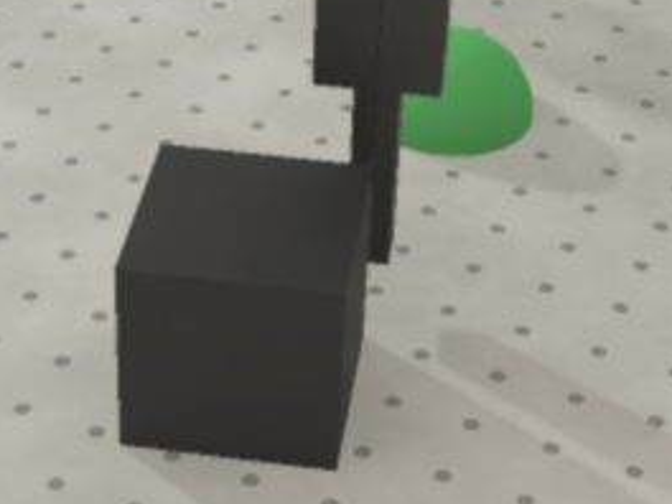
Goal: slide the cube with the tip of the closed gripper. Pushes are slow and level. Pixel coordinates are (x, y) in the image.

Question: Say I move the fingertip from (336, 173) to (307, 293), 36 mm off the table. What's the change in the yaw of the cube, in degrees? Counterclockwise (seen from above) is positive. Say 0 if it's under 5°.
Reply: -28
